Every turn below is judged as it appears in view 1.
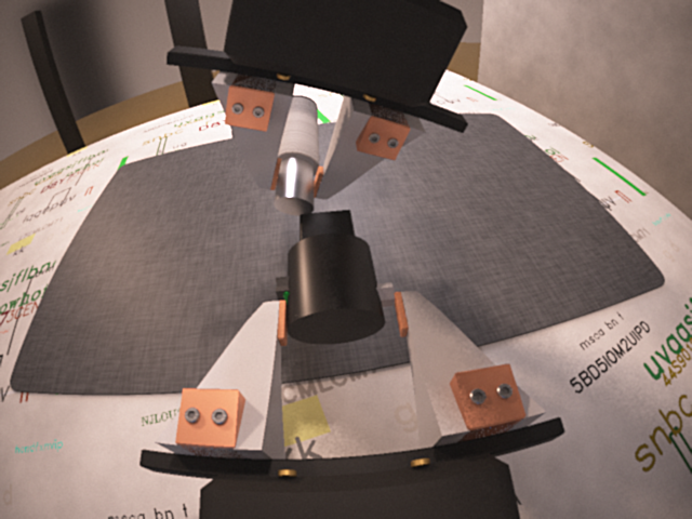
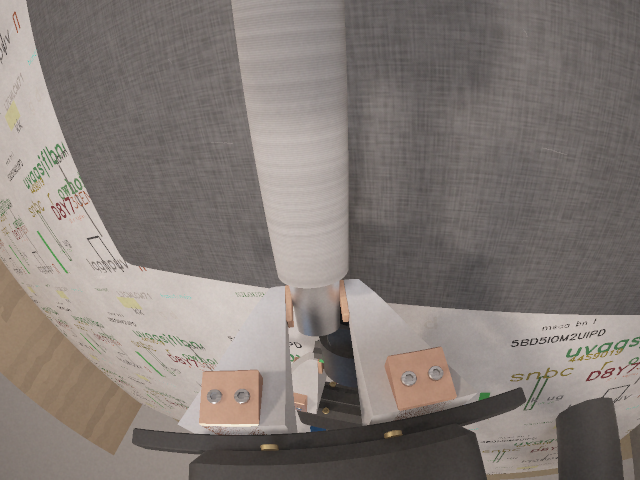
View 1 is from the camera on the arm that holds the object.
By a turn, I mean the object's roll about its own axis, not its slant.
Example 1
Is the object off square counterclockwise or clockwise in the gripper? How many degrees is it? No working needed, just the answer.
0.0 degrees
